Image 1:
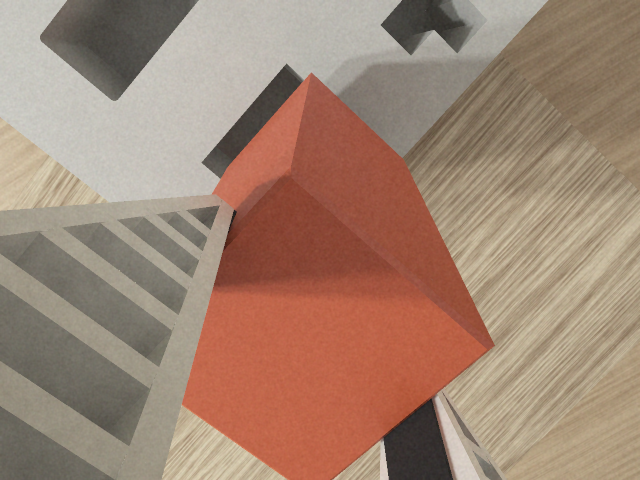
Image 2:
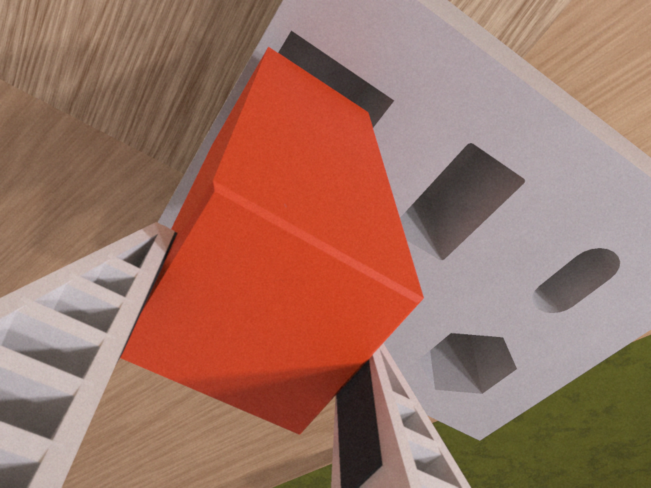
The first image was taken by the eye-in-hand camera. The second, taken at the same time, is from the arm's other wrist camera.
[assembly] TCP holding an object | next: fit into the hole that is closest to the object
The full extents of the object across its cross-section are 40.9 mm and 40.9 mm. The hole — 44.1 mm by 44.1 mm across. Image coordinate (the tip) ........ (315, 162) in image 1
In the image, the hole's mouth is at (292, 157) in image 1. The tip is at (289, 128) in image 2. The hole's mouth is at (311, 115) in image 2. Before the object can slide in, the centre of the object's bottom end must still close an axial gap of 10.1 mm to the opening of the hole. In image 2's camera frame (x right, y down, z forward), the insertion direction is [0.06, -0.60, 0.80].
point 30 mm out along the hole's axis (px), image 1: (296, 171)
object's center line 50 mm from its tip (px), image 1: (312, 212)
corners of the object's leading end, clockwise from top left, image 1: (311, 76), (399, 159), (319, 239), (232, 165)
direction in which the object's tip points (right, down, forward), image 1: [0.01, -0.38, 0.93]
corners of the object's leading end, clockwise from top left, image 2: (269, 50), (364, 112), (306, 195), (215, 143)
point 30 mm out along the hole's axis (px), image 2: (303, 152)
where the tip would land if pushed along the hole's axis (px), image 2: (292, 116)
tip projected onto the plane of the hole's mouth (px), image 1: (313, 158)
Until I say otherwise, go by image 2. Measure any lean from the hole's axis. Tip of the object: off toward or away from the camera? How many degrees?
Away, 8°
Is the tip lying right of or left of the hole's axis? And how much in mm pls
left, 7 mm
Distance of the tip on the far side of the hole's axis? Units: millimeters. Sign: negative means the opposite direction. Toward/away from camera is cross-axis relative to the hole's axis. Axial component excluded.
3
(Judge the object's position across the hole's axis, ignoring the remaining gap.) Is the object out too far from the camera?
Yes
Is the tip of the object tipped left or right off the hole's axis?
left
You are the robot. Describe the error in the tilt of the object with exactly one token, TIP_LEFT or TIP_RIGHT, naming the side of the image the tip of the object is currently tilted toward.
TIP_LEFT
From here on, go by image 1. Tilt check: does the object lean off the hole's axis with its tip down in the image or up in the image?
up
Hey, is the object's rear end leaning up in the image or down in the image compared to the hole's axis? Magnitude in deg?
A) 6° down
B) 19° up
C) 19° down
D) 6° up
A
